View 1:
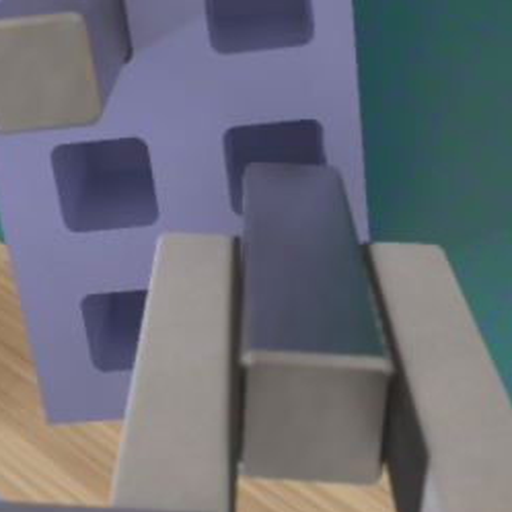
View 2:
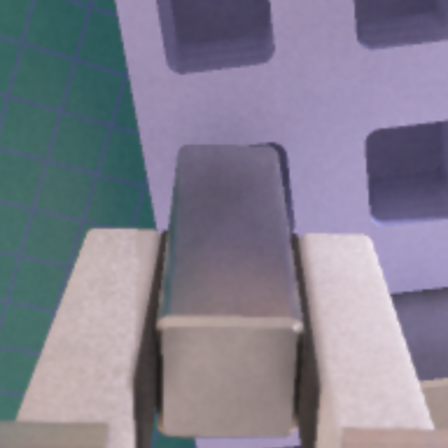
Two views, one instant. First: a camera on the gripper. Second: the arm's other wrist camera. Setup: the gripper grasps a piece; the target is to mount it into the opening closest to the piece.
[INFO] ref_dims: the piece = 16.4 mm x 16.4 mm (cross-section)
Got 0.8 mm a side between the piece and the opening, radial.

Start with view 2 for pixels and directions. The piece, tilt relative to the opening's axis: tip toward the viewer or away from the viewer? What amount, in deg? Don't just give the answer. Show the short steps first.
Tip at [227, 190]
50 mm back along its center line: [228, 350]
If it were straight, that would be at [222, 332]
The difference has a component of 18.7 px away from the viewer
At about 7.4 px/mm, that's 18.7 / 7.4 = 2.5 mm
Its rear end leans asin(2.5 / 50) = 3° that way, so its tip points toward the viewer
=> Toward, 3°
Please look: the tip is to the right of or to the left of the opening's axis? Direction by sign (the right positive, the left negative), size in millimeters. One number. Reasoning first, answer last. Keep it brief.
Tip at [227, 190], opening at [240, 196]
Gap along the axis ≈ 7.3 mm
Pushed straight in, it lands at [227, 176]
Its miss has a component of 12.9 px to the left
Scale that way ≈ 5.73 px/mm
Offset = 12.9 / 5.73 = 2.3 mm
=> -2.3
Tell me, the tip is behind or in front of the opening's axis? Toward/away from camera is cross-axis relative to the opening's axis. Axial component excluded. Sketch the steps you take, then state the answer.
View 2: tip at [227, 190], opening at [240, 196]
View 1: tip at [290, 206], opening at [276, 169]
Let g be the gap along the axis, d the offset away from view 2's camera, and s the offset to the right in view 2
s ≈ -2.2 mm
In view 2 it looks -1.0 mm out along the axis: 0.34 g + 0.94 d + 0.02 s = -1.0
In view 1 it looks 6.6 mm out along the axis: 0.42 g - 0.9 d - 0.12 s = 6.6
Solving: g = 7.3 mm, d = -3.6 mm
=> In front
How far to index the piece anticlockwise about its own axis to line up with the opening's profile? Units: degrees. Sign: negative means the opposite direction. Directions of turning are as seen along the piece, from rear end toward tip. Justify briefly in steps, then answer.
Across its tip, its midline runs from [182, 189] to [271, 191]
Matched to the opening, that would run from [183, 195] to [271, 184]
So it's rolled about 9° clockwise
=> 9
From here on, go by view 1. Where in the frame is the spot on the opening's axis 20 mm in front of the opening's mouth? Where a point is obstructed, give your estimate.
[281, 222]
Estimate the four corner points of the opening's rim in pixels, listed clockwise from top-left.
[220, 127], [322, 117], [330, 209], [232, 218]
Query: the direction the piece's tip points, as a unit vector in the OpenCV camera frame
[0.06, -0.28, 0.96]
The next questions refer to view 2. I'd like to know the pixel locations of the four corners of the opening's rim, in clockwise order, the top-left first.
[181, 153], [285, 140], [296, 237], [196, 249]
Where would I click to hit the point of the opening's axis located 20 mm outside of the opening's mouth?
[240, 240]
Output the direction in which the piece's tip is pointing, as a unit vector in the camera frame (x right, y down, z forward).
[-0.03, -0.48, 0.88]
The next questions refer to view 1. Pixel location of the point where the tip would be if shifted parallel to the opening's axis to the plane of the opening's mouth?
[288, 187]
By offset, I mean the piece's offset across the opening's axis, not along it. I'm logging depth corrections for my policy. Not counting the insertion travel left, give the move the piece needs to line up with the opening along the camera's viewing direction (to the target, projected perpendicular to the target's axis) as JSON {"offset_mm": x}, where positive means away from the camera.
{"offset_mm": -4.0}
